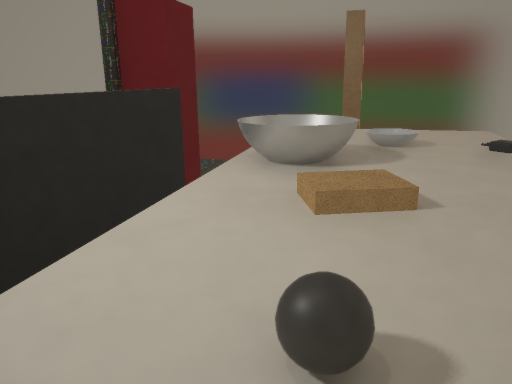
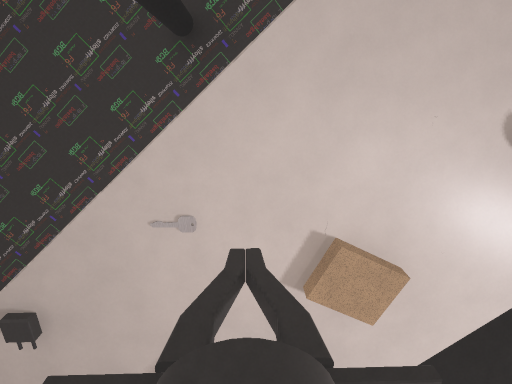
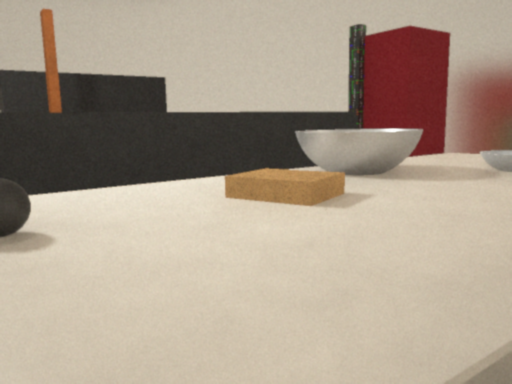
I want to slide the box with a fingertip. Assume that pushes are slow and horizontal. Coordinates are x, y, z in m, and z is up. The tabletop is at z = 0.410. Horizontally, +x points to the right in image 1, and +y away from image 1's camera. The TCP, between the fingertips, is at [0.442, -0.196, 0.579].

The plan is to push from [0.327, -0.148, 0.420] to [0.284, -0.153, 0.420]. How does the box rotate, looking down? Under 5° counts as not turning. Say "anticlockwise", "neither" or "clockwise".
neither
